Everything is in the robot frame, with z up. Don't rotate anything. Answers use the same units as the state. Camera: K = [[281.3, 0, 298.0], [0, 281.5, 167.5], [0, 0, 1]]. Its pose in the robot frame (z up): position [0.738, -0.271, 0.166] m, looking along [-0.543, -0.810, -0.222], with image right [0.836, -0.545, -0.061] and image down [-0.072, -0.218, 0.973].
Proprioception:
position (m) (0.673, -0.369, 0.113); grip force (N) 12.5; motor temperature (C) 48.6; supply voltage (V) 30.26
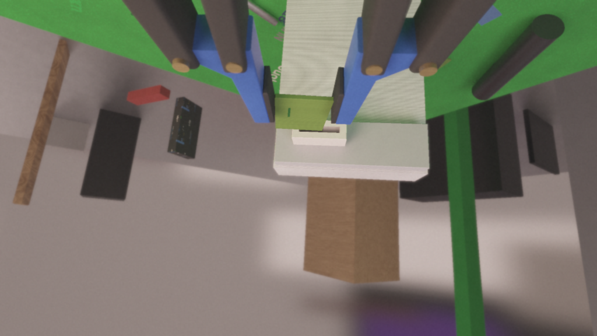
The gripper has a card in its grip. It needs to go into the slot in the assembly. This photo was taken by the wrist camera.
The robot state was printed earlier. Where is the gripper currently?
(0.673, -0.369, 0.113)
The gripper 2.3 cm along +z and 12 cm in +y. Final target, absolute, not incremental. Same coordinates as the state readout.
(0.673, -0.249, 0.136)
